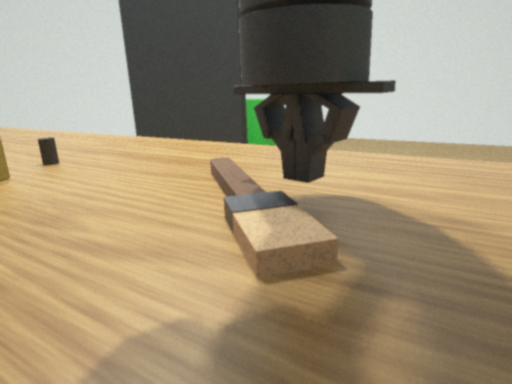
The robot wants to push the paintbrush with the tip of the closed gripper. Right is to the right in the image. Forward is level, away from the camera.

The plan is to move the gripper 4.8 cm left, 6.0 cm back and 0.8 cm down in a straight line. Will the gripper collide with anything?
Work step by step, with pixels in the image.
Path of the gripper's tip: [303, 177] to [220, 227]
Height above the table: 1.6 cm to 0.8 cm
After 2.7 cm, a finger hits the paintbrush at [257, 193].
Answer: Yes.
